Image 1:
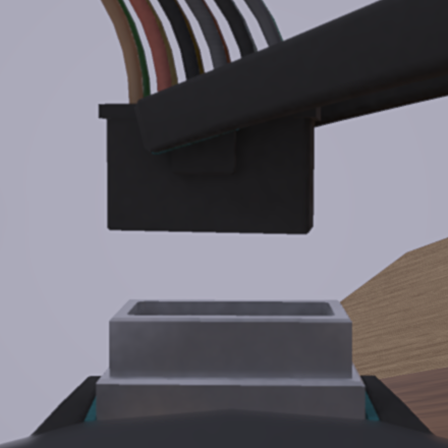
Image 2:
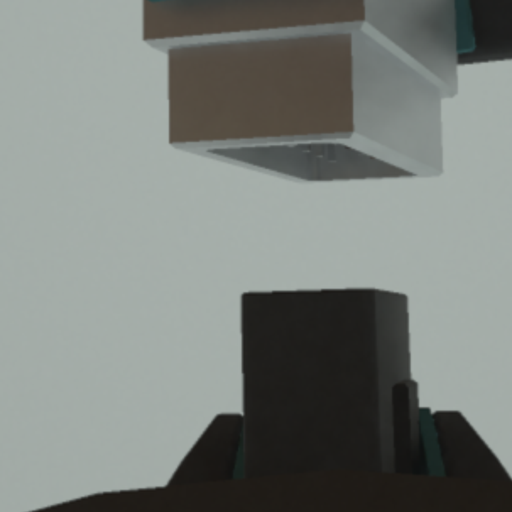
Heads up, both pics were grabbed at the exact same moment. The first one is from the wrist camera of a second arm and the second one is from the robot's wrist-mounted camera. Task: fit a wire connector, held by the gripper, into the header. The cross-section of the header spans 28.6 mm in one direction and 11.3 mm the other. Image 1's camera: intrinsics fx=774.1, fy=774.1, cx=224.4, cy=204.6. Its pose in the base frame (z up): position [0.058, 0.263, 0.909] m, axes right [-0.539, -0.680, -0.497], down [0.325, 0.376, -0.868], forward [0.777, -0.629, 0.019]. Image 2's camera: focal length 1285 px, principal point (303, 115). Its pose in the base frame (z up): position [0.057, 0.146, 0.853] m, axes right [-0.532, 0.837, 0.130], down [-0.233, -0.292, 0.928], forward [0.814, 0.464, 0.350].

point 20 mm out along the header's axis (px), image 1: (231, 168)
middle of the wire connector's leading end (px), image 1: (212, 229)
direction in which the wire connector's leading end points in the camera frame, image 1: [0.00, 1.00, 0.06]
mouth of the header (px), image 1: (231, 308)
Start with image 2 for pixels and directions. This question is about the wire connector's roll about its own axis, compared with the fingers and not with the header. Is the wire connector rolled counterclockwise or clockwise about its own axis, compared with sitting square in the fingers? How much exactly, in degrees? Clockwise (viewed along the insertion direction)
9 deg counterclockwise
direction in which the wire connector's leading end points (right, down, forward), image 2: [-0.03, -0.99, 0.16]
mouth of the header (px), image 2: (321, 164)
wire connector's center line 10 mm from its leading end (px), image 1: (212, 158)
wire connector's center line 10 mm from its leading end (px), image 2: (336, 407)
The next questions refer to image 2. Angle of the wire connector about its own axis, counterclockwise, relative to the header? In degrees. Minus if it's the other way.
-8
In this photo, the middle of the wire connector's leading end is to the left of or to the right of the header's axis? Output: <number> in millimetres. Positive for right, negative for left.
1
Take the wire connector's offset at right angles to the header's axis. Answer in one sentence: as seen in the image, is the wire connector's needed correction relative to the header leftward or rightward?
Its needed correction is leftward.
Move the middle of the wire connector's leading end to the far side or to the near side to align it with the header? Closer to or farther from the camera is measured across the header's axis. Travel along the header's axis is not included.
near side
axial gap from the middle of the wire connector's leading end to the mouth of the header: 11 mm
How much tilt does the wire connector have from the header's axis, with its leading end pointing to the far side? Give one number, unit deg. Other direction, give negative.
1
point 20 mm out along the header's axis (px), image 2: (326, 394)
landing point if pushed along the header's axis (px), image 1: (212, 308)
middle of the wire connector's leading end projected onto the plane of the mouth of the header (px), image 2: (329, 167)
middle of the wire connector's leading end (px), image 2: (332, 293)
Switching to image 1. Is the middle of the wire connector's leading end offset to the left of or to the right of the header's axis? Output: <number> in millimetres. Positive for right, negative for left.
-3
